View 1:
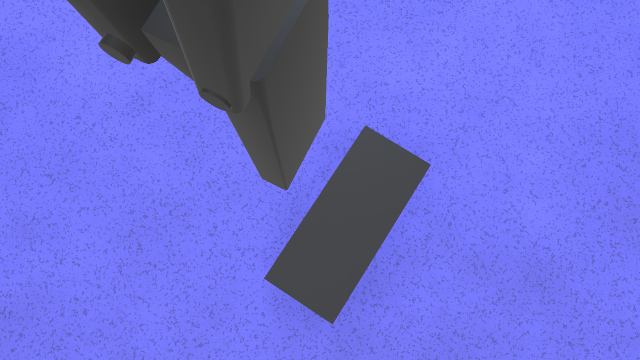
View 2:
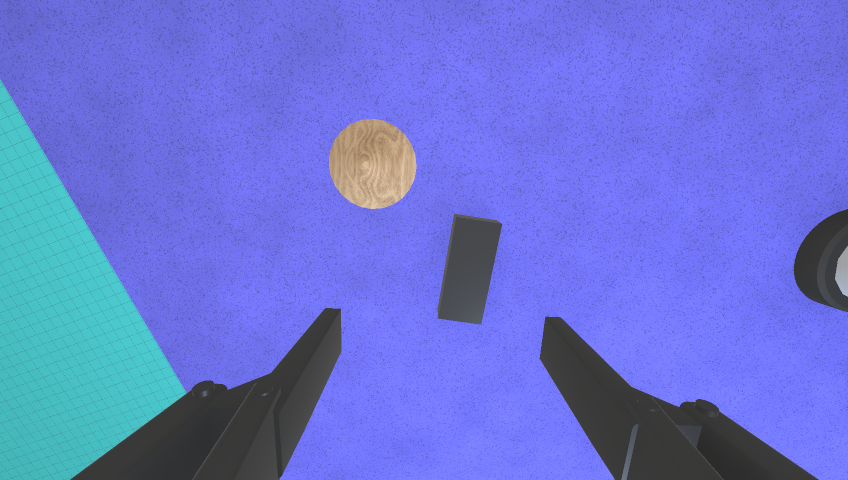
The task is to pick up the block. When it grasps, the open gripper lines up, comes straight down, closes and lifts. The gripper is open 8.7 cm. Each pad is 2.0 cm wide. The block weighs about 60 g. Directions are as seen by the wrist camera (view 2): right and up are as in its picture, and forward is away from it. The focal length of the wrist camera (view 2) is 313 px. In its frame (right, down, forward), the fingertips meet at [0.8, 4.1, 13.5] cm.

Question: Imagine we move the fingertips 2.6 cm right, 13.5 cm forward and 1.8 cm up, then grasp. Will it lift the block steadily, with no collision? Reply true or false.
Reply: true

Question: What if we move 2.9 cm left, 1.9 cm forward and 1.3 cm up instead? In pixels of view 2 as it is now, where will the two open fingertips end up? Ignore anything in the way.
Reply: [292, 292] and [468, 299]

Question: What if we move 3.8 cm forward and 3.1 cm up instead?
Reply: [359, 254] and [516, 261]

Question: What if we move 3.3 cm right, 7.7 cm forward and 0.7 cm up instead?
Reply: [419, 286] and [547, 291]

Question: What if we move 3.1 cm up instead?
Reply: [342, 259] and [543, 267]

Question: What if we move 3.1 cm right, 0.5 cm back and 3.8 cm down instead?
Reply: [413, 426] and [622, 434]

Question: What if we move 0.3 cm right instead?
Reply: [348, 330] and [549, 338]

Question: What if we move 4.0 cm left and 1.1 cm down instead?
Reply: [249, 356] and [450, 364]

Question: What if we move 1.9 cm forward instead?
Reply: [351, 319] and [527, 326]
